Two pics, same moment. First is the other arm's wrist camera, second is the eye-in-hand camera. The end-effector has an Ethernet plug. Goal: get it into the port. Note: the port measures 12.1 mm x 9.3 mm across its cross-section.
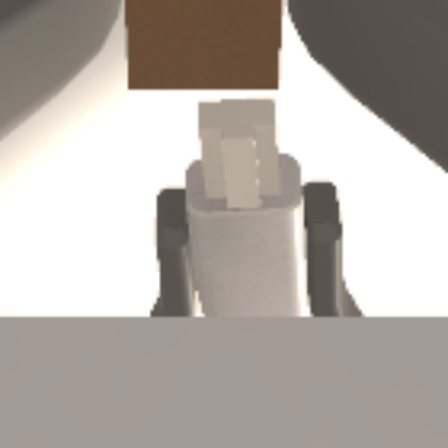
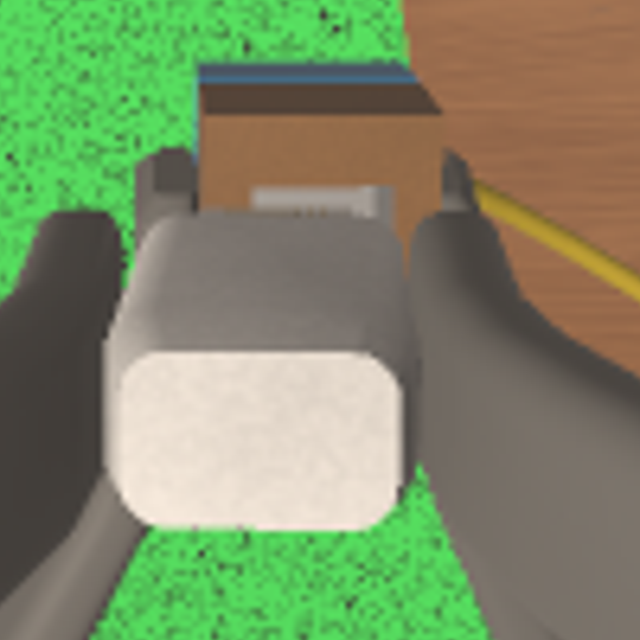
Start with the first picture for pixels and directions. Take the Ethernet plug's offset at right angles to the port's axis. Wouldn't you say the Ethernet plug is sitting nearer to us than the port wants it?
No
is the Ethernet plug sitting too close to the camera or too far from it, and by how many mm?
too far from the camera, 2.1 mm
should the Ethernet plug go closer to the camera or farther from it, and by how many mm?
closer to the camera, 2.1 mm
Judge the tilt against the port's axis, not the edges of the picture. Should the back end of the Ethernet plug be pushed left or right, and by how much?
Left, 4.9°
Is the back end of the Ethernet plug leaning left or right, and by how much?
Right, 4.9°
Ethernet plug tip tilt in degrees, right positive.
-4.9
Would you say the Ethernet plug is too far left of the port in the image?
No
